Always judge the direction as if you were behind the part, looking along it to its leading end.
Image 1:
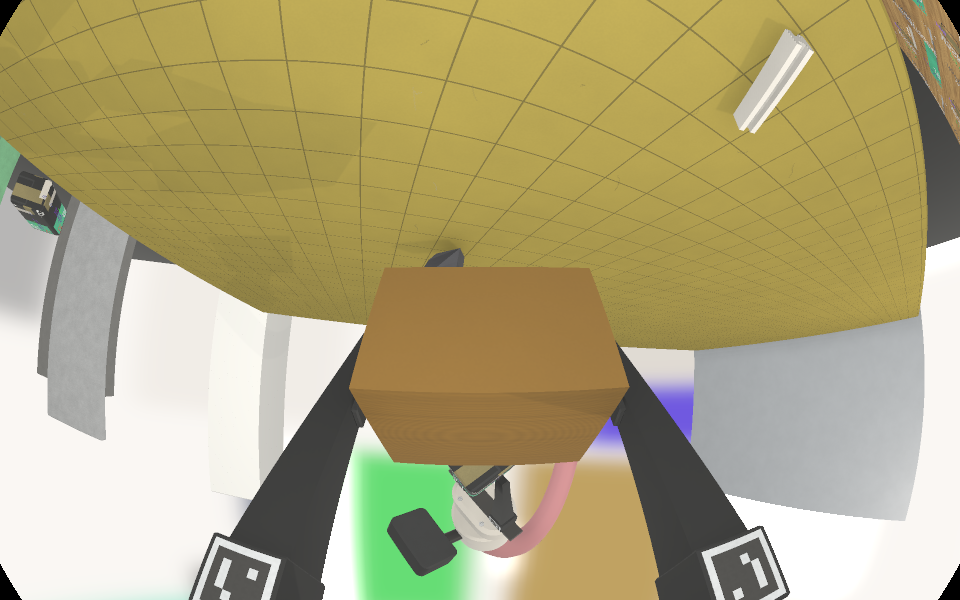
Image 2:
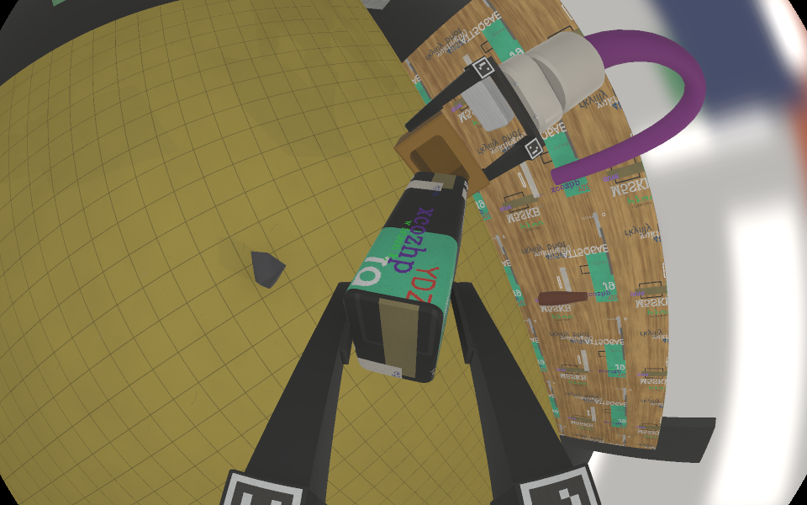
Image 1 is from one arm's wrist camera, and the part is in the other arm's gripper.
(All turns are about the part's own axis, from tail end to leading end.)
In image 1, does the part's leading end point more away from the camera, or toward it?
toward

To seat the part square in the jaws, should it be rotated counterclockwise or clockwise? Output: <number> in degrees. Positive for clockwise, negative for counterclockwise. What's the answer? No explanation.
1

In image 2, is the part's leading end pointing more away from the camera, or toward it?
away
